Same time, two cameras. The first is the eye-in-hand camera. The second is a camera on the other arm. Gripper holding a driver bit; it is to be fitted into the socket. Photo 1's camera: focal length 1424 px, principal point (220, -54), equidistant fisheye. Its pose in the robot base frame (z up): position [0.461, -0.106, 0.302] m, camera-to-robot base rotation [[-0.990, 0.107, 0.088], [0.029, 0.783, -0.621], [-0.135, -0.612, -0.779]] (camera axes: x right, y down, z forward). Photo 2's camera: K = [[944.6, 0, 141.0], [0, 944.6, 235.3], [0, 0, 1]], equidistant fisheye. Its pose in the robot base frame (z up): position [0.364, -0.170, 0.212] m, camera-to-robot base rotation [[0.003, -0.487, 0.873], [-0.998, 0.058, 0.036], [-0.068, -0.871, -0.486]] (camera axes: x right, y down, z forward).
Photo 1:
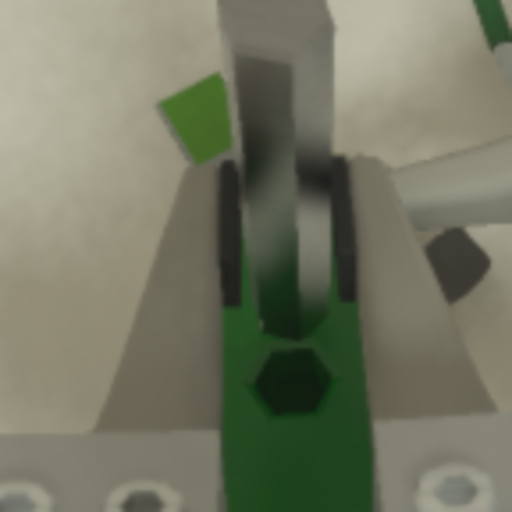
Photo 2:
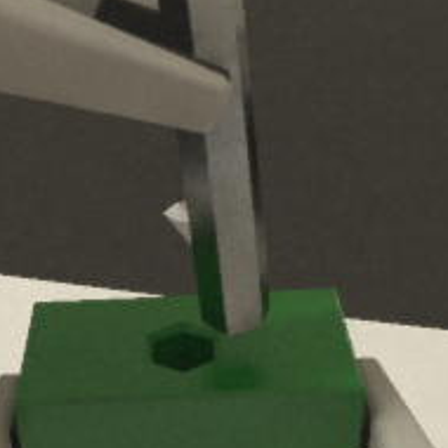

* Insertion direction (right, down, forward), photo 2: [0.06, 0.87, 0.49]
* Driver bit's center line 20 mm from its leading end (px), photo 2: (223, 194)
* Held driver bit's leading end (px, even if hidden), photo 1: (290, 307)
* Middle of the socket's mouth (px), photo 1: (292, 378)
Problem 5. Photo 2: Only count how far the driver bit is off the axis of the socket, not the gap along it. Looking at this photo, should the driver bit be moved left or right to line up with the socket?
It should be moved left.
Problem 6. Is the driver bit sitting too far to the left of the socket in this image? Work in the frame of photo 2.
No
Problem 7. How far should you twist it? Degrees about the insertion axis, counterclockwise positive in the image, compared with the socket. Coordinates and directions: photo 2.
+17
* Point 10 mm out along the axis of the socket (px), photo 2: (180, 286)
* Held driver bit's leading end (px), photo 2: (236, 316)
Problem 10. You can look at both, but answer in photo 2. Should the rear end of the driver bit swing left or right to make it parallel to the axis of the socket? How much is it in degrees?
4 degrees right
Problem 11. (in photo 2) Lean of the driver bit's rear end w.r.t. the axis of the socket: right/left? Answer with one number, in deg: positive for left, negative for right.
4
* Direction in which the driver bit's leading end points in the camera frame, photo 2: [0.14, 0.83, 0.54]
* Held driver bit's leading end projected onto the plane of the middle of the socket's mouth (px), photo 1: (293, 323)
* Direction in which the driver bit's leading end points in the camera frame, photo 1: [0.06, 0.56, 0.83]
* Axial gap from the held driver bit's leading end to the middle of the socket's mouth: 5 mm
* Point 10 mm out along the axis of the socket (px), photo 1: (284, 349)
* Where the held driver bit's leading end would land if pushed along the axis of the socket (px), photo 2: (236, 345)
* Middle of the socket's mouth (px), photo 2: (182, 346)
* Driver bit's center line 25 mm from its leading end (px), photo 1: (286, 231)
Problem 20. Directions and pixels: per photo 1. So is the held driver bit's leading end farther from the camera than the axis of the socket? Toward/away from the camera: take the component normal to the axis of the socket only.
Yes
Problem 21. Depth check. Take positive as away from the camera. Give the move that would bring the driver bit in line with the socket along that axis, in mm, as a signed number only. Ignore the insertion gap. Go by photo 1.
-7
